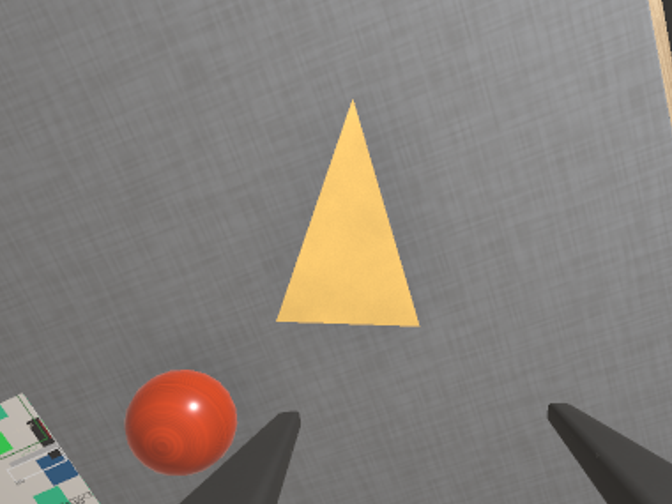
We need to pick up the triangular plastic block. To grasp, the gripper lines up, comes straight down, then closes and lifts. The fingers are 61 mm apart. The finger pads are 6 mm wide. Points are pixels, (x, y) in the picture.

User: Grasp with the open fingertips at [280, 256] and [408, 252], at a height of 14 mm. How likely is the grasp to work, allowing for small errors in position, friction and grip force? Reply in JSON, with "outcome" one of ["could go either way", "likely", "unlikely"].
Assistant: {"outcome": "likely"}
